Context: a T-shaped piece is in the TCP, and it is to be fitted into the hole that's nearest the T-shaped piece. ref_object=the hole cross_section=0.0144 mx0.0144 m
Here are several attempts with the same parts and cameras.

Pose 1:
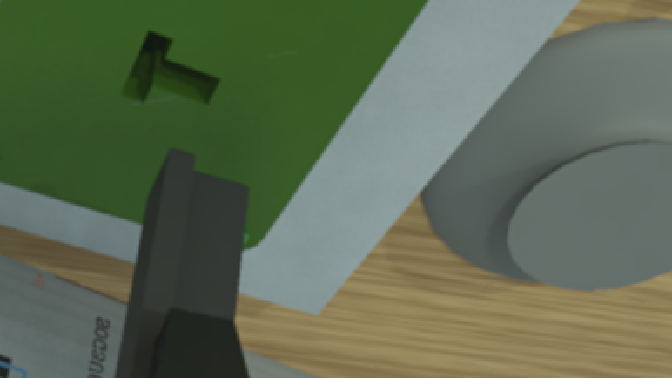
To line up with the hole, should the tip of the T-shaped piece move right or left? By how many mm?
6 mm left

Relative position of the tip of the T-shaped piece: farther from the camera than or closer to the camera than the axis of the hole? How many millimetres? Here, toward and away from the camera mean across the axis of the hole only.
5 mm farther

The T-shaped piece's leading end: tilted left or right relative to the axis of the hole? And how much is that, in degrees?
3.9 degrees right

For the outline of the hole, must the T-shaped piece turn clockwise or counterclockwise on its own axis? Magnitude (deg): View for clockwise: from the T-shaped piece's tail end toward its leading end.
4.7 degrees clockwise

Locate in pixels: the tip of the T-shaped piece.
[202, 180]

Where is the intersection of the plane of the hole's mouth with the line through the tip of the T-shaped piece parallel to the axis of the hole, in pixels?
[206, 106]

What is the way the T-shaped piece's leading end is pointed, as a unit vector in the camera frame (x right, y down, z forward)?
[0.10, -0.84, 0.53]

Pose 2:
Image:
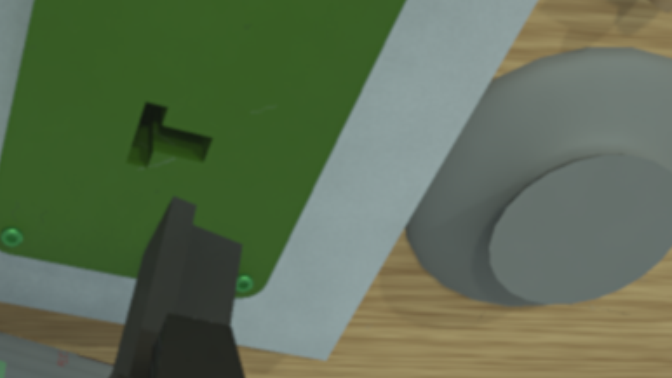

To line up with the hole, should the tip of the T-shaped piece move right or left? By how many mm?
4 mm left

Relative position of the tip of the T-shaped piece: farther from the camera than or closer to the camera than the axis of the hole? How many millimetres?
1 mm farther

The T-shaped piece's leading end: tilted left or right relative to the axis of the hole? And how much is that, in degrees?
10.1 degrees right

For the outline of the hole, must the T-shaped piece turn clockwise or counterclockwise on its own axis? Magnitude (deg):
5.0 degrees counterclockwise

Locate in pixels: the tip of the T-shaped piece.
[197, 236]

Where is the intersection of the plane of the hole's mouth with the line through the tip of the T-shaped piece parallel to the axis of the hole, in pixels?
[192, 146]

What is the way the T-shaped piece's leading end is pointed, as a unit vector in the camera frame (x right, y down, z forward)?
[0.10, -0.66, 0.74]

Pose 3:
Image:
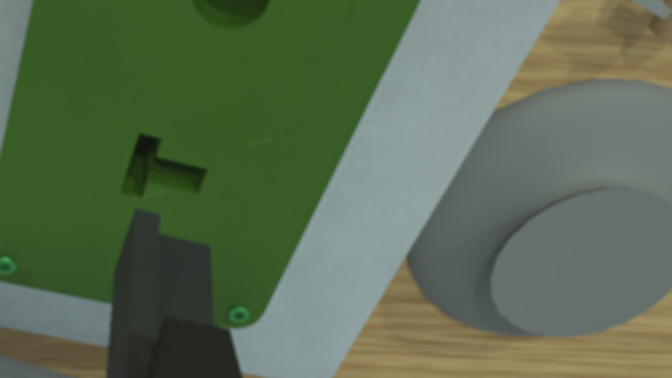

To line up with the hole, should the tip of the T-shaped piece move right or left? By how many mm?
0 mm

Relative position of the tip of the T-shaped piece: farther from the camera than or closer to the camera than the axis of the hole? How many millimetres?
0 mm

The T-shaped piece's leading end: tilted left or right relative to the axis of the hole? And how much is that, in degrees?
0.0 degrees

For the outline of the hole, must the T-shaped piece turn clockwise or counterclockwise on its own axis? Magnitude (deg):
0.0 degrees

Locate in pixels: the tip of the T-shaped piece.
[165, 245]

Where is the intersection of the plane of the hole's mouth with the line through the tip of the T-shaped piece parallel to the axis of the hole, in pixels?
[166, 173]

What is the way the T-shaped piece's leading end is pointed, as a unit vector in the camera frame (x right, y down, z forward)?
[-0.05, -0.64, 0.76]

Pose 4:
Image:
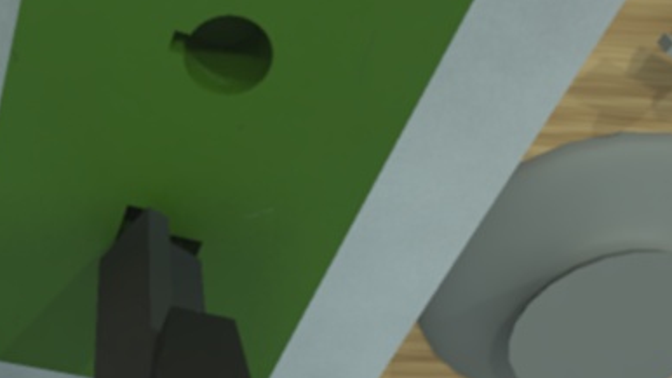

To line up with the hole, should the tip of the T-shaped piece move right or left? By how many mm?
0 mm

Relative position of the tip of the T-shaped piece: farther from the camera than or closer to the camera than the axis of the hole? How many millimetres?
0 mm

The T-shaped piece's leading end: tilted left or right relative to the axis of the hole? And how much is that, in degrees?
2.0 degrees left

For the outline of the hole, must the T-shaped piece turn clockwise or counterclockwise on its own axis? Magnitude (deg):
20.7 degrees counterclockwise

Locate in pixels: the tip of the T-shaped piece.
[157, 248]

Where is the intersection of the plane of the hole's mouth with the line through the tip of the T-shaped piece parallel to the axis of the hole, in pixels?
[157, 246]

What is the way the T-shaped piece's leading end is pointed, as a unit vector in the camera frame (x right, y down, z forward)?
[-0.08, -0.64, 0.76]

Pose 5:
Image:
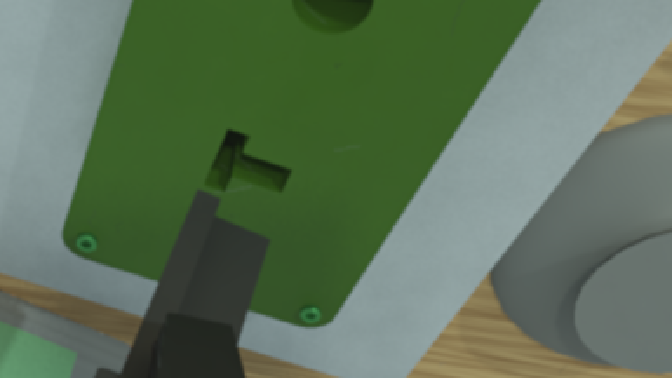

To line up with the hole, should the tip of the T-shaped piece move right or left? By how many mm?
3 mm right

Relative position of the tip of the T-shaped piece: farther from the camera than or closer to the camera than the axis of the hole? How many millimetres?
4 mm closer

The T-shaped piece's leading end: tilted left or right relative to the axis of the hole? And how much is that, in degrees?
8.0 degrees right

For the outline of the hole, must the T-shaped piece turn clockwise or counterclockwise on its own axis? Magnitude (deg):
0.7 degrees clockwise

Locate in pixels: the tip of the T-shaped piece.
[226, 230]

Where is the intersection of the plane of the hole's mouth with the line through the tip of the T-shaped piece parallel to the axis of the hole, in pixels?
[238, 149]

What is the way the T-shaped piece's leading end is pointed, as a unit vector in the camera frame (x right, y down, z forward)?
[0.24, -0.67, 0.70]

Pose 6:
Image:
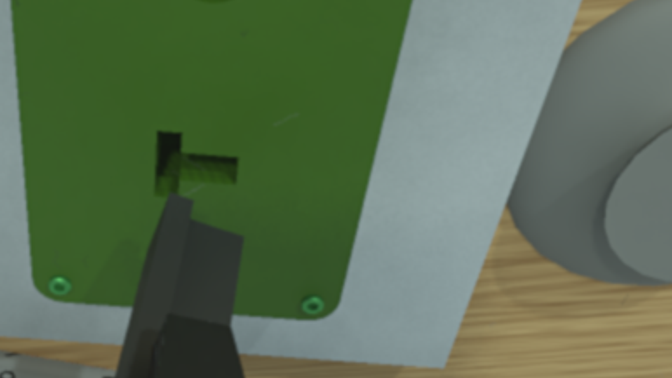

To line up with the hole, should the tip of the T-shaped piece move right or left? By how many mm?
1 mm left

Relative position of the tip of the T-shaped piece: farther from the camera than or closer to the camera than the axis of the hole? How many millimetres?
4 mm farther

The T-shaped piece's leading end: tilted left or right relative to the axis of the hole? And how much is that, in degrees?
5.3 degrees right

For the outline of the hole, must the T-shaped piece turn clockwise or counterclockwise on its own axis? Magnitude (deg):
13.7 degrees counterclockwise

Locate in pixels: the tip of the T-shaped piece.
[199, 231]

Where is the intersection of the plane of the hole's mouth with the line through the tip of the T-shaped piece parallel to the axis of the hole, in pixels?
[202, 187]

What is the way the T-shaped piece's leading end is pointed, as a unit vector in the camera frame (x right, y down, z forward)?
[0.11, -0.68, 0.73]

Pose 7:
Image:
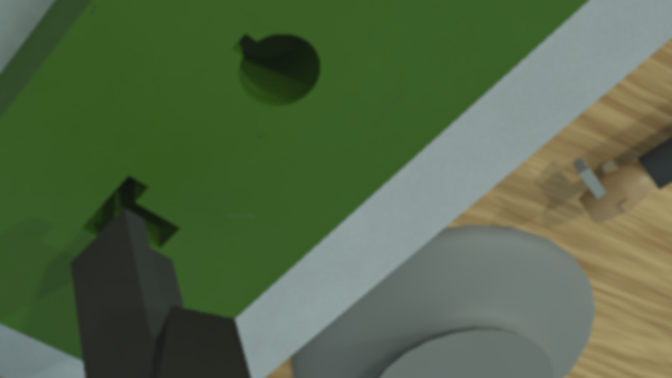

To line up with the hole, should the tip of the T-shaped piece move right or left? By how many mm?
2 mm right

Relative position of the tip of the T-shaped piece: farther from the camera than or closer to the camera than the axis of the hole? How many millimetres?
1 mm closer

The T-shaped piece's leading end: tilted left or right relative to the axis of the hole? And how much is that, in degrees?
7.4 degrees left

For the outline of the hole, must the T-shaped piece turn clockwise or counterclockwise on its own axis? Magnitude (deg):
4.0 degrees counterclockwise

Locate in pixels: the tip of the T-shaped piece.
[129, 249]

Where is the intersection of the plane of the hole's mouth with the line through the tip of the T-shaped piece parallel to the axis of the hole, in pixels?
[128, 216]

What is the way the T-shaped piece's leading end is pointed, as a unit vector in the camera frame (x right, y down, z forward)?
[-0.22, -0.65, 0.73]

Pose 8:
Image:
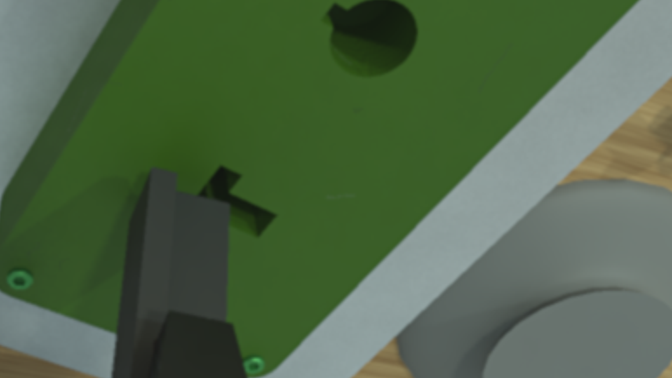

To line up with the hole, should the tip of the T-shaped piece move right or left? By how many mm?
8 mm right

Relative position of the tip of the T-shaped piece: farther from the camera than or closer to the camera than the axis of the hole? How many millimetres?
6 mm closer

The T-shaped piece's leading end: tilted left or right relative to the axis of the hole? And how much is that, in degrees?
6.8 degrees right

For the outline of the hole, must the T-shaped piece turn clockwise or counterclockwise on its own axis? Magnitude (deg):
14.4 degrees clockwise

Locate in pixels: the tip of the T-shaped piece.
[182, 200]

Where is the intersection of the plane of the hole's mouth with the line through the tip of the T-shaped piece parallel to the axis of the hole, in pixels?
[181, 188]

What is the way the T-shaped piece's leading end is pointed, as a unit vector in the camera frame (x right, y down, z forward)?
[0.02, -0.79, 0.62]
